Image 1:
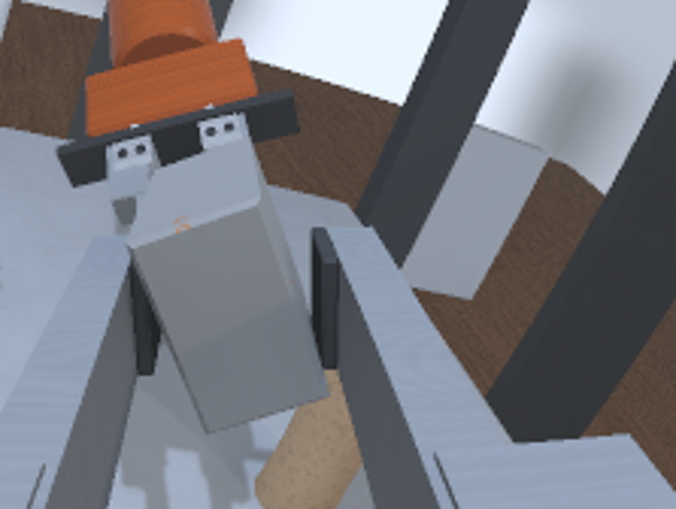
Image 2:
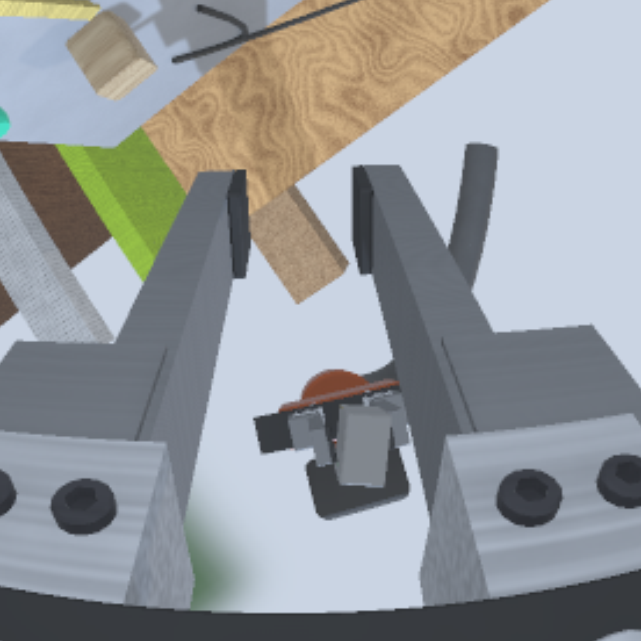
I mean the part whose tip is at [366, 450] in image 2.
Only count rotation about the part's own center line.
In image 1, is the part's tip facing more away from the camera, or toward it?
away
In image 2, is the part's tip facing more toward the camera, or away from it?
toward
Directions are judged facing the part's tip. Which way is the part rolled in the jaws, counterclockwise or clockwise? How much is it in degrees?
18 degrees clockwise
